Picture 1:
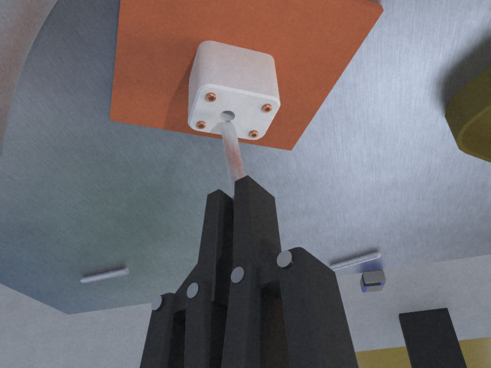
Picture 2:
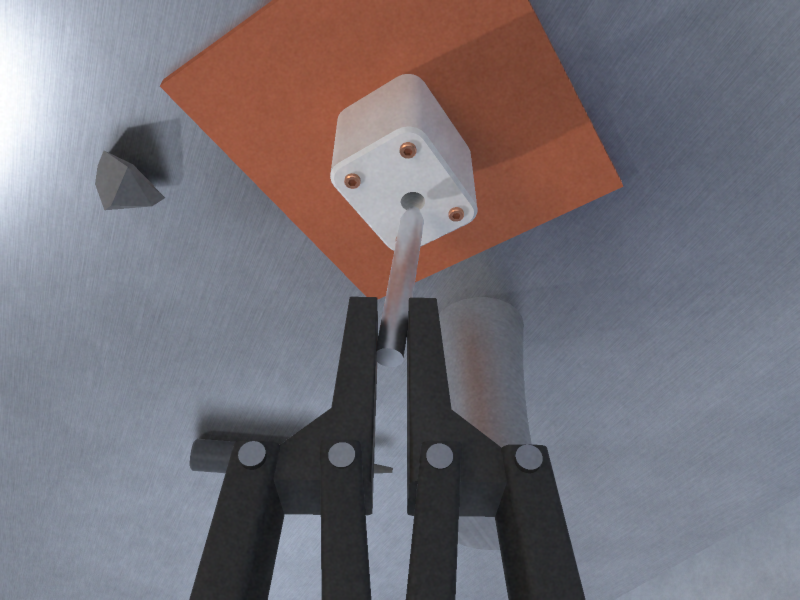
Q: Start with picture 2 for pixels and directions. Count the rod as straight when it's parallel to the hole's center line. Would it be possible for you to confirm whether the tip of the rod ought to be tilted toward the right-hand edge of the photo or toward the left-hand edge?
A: It ought to be tilted toward the left-hand edge.

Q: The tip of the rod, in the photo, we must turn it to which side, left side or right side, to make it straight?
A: left
